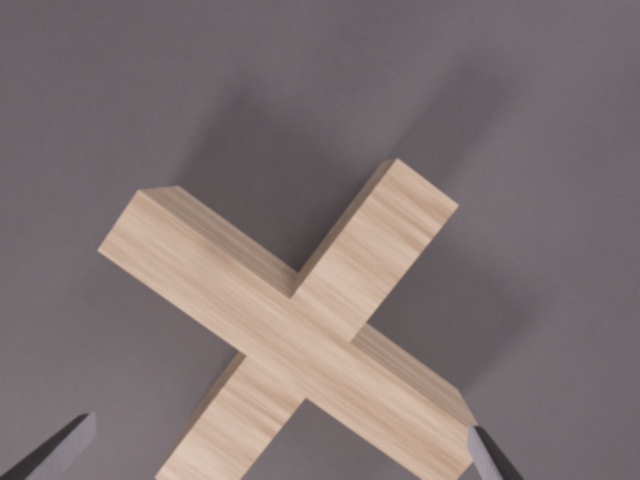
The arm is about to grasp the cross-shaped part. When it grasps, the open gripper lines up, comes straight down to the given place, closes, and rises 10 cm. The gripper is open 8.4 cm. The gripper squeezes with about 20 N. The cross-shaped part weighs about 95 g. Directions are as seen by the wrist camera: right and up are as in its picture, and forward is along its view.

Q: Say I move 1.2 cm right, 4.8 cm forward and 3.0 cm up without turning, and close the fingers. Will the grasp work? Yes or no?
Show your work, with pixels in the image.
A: Open fingertips: (204, 275) and (456, 281)
Their height above the table: 1.1 cm
Way in: a finger hits the cross-shaped part at (182, 302).
Answer: No

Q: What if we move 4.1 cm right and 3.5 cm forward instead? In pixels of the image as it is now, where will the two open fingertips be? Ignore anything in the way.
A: (287, 376) and (565, 384)

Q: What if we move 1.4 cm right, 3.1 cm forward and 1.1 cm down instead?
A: (194, 418) and (479, 427)

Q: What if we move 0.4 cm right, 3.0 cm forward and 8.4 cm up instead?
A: (161, 96) and (446, 101)
